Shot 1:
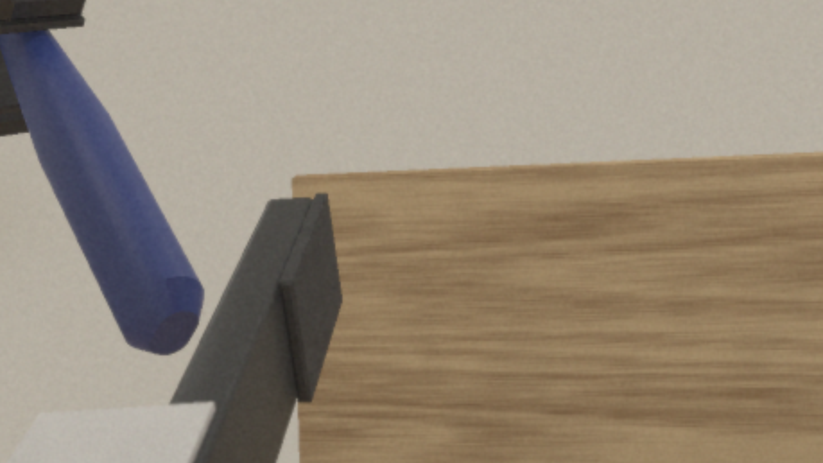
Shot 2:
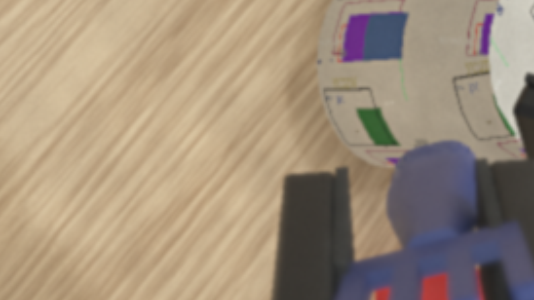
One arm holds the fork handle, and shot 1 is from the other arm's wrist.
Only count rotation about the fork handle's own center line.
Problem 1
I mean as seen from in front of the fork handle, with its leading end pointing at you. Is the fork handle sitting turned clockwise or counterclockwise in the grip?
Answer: clockwise
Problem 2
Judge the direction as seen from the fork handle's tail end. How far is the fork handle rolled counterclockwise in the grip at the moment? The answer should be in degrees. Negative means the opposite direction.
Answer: 11
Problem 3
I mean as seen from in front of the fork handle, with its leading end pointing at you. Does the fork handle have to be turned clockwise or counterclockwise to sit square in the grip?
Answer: counterclockwise
